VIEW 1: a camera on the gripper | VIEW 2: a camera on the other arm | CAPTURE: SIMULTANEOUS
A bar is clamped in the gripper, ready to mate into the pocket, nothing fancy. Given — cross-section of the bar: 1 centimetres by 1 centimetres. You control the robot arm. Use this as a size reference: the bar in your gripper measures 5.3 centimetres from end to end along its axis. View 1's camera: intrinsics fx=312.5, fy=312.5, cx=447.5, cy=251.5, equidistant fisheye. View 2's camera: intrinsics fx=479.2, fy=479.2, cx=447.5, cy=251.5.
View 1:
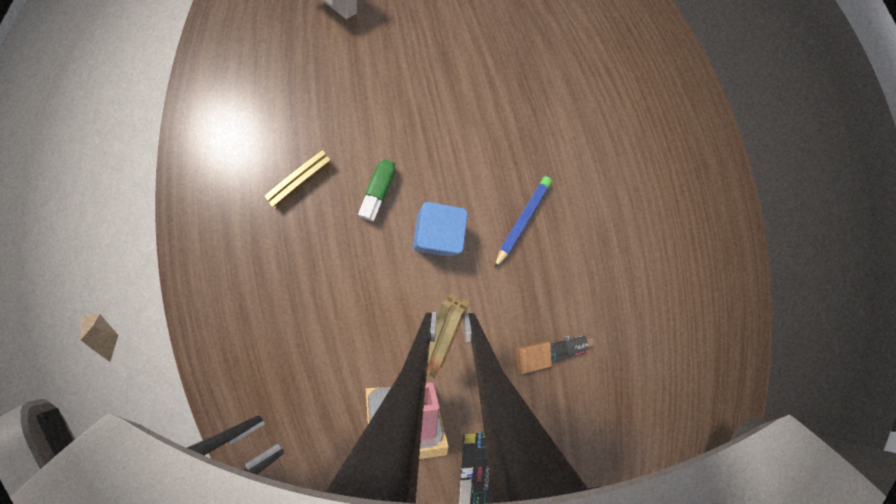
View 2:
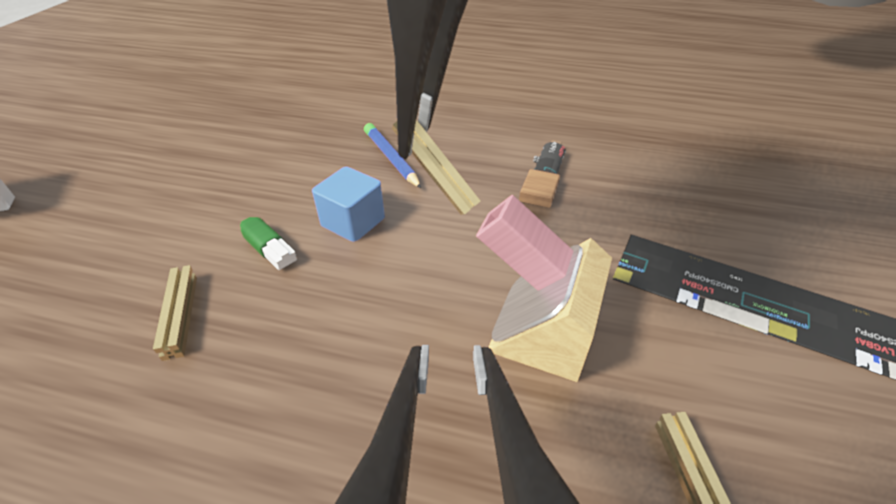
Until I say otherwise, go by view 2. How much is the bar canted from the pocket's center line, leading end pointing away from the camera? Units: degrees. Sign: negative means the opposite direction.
-4
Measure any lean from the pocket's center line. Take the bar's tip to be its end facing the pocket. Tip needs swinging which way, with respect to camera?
Away from the camera.
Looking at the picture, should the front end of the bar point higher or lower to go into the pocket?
higher
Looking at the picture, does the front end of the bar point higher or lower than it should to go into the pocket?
lower
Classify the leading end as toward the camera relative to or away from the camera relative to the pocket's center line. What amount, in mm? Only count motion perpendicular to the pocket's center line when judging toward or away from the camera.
away, 15.3 mm
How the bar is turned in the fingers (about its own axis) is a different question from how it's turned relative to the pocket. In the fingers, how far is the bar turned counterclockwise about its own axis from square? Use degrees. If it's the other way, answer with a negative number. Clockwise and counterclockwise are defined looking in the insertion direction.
-27
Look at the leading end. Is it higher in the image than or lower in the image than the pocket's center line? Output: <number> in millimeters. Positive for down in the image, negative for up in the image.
4.8
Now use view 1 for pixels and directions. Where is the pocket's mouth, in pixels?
(420, 396)
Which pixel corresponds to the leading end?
(431, 368)
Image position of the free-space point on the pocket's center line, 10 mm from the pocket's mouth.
(420, 387)
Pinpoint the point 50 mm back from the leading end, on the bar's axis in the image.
(454, 307)
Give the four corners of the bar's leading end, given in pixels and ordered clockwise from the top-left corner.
(427, 358), (442, 367), (434, 378), (419, 369)
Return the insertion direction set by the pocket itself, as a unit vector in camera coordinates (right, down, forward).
[-0.07, 0.85, 0.51]
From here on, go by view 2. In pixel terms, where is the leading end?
(470, 208)
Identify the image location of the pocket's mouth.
(494, 215)
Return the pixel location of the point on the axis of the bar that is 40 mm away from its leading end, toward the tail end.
(418, 142)
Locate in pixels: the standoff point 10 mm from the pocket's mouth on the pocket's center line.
(477, 200)
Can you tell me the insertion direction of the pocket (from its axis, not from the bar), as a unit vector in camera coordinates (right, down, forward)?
[0.75, 0.64, 0.19]
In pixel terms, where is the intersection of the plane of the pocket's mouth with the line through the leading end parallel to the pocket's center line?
(482, 218)
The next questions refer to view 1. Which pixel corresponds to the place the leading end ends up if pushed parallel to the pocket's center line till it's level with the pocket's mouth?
(430, 376)
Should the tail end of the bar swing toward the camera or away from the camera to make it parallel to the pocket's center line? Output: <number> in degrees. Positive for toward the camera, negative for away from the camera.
-2
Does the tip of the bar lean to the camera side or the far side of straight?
It leans to the far side, by 2°.
